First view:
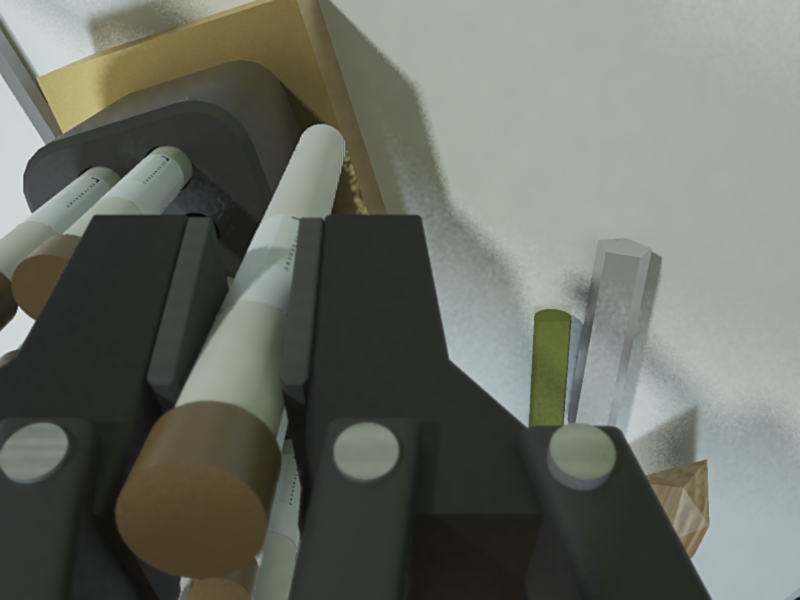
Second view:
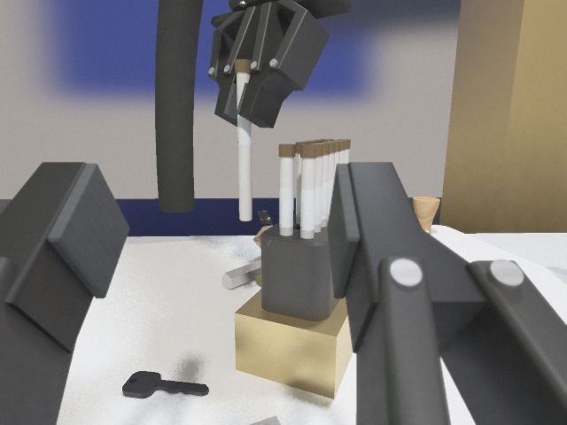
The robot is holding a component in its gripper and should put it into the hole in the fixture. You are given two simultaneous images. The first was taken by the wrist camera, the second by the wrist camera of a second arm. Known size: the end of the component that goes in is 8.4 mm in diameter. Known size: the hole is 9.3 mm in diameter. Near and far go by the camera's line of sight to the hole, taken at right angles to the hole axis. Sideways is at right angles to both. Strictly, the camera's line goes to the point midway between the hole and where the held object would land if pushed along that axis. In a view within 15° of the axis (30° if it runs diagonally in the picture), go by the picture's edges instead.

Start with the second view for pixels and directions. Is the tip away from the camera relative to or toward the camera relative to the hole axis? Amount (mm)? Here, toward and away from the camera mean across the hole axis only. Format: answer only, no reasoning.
away, 3 mm
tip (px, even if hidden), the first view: x=322, y=146
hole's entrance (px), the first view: x=196, y=235
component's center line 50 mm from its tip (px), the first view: x=286, y=249
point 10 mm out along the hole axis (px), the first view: x=184, y=254
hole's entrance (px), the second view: x=294, y=227
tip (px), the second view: x=245, y=219
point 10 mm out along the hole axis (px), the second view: x=294, y=213
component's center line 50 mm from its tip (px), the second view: x=244, y=142
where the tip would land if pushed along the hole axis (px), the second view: x=246, y=226
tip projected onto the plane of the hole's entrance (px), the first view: x=325, y=139
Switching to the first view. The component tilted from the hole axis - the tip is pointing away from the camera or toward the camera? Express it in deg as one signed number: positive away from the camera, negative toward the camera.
0.0
